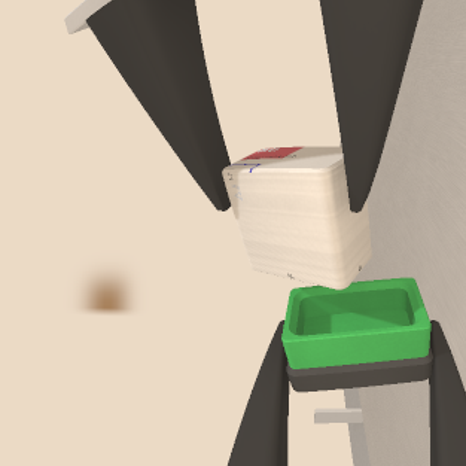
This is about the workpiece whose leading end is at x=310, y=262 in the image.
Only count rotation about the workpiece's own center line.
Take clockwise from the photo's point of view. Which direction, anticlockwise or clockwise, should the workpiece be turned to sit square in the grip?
anticlockwise

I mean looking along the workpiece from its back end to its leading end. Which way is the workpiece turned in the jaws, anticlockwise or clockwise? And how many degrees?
11.6° clockwise

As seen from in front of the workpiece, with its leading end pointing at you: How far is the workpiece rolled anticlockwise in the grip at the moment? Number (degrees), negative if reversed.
+11.6

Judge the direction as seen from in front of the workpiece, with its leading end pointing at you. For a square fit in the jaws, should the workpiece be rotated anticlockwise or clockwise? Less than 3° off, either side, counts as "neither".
clockwise

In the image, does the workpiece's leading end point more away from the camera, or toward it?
away
